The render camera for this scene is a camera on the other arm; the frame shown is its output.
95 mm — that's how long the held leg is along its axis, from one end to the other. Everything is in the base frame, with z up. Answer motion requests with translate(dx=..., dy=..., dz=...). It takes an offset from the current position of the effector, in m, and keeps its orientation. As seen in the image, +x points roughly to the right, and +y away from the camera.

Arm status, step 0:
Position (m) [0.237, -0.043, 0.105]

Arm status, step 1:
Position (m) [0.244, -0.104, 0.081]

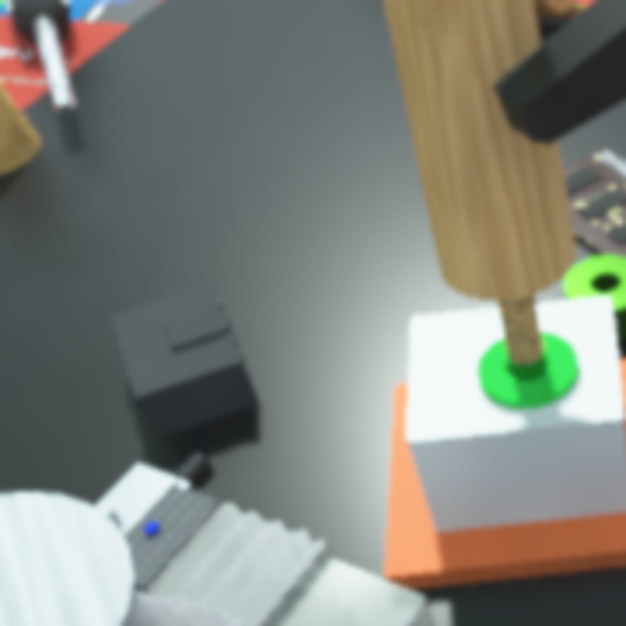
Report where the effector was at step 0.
[0.237, -0.043, 0.105]
